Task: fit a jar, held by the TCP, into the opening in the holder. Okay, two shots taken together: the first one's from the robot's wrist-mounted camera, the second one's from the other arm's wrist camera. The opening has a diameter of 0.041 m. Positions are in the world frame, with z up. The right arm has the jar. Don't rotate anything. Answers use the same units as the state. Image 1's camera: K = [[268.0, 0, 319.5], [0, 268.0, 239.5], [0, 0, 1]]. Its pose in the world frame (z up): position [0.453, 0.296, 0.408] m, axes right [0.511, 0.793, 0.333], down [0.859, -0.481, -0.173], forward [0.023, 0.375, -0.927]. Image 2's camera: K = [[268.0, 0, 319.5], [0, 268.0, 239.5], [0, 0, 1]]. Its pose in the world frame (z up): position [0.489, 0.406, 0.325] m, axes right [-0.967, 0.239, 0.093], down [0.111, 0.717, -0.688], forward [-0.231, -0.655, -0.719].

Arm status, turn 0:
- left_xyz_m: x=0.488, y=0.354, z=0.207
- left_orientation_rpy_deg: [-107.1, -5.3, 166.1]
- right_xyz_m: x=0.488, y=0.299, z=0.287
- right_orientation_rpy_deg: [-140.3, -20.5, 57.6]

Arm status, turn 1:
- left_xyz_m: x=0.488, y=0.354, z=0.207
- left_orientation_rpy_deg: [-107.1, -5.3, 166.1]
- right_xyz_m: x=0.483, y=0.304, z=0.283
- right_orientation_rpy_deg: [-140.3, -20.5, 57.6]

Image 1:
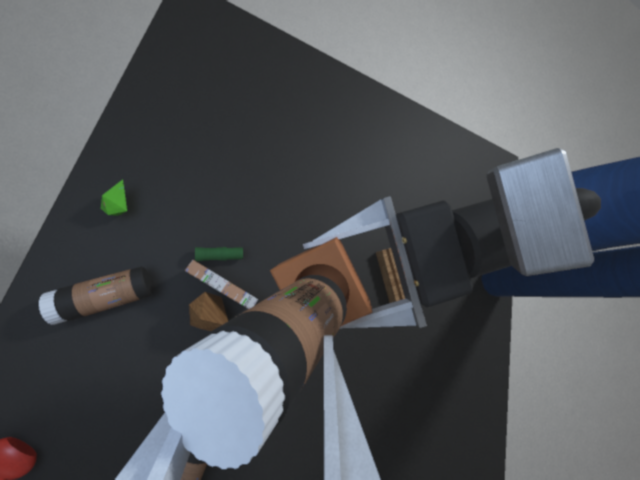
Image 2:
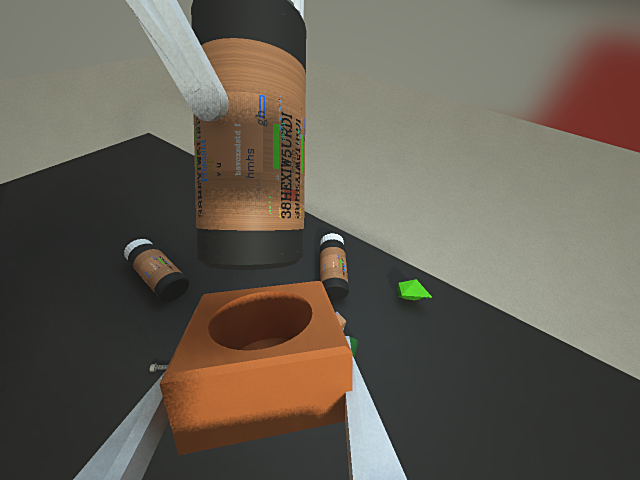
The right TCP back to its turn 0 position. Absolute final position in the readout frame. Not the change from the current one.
x=0.488, y=0.299, z=0.287
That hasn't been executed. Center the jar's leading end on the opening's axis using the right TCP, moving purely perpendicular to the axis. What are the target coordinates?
x=0.482, y=0.304, z=0.283
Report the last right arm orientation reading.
[-140.3, -20.5, 57.6]
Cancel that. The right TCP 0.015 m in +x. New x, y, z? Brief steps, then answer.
Now at x=0.483, y=0.304, z=0.283
Move by x=0.015, y=0.000, z=0.000
x: 0.483 + 0.015 = 0.498
y: 0.304 + 0.000 = 0.304
z: 0.283 + 0.000 = 0.283
Answer: x=0.498, y=0.304, z=0.283
